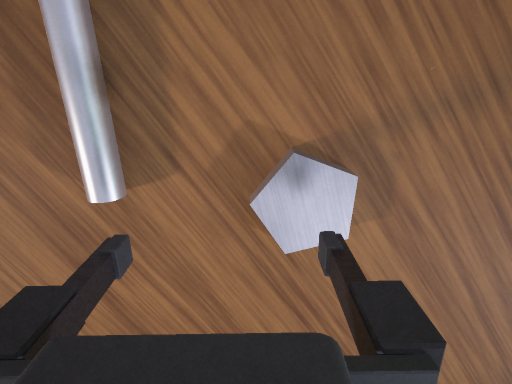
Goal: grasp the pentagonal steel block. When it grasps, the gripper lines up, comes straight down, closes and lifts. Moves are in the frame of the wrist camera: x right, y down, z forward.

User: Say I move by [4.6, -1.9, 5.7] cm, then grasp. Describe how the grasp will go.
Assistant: It's held firmly, and lifts cleanly.

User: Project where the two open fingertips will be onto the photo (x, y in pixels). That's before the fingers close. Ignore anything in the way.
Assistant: [230, 206] and [368, 203]

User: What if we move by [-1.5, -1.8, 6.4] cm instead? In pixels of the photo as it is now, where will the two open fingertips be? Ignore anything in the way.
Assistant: [146, 206] and [279, 204]

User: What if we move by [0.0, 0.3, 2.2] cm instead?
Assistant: [146, 246] and [310, 244]

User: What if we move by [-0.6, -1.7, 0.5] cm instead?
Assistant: [124, 213] and [306, 210]

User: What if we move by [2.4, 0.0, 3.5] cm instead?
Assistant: [192, 237] and [345, 235]

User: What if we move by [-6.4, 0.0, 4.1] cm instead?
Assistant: [57, 236] and [205, 233]

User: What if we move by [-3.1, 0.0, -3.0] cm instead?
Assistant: [26, 260] and [256, 257]

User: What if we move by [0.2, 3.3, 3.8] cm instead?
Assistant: [159, 288] and [309, 286]

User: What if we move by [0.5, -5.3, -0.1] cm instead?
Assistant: [141, 143] and [329, 140]
